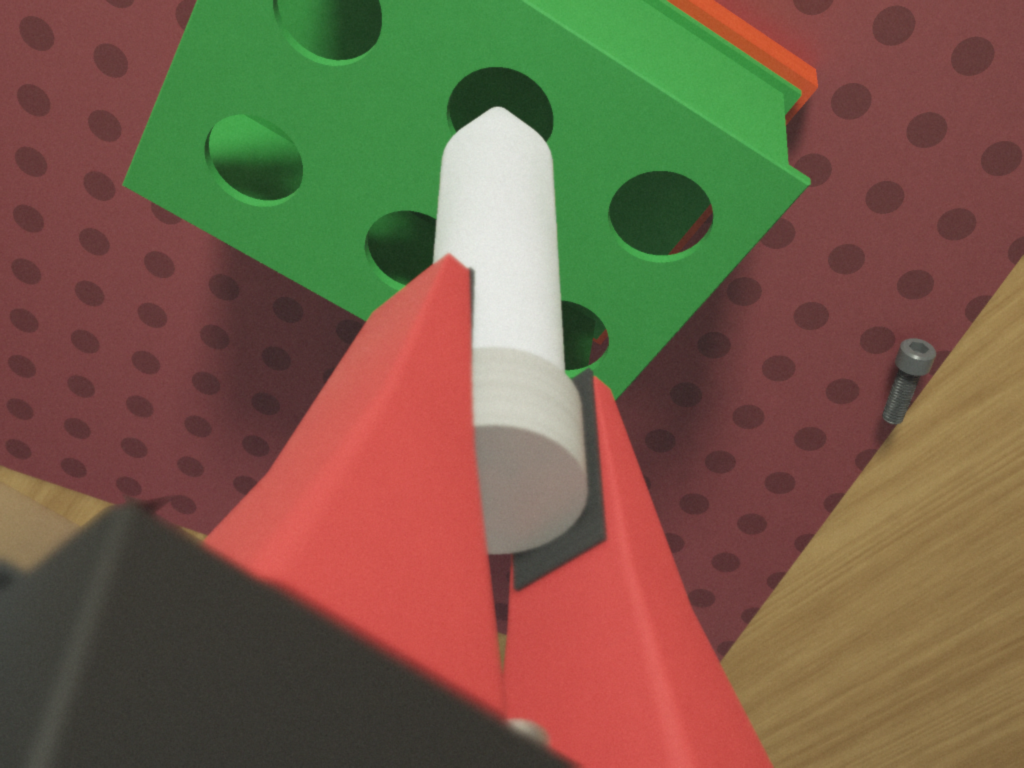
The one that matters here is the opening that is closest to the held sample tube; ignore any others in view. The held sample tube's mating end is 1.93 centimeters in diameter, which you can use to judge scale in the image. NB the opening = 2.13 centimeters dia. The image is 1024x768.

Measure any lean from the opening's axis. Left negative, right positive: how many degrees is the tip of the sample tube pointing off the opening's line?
-10°
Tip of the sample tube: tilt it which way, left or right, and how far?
10° to the right
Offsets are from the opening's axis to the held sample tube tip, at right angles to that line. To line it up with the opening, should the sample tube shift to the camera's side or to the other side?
the other side
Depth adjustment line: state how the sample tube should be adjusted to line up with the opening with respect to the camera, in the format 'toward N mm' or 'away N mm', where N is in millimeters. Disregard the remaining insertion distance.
away 6.4 mm
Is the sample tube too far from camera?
No
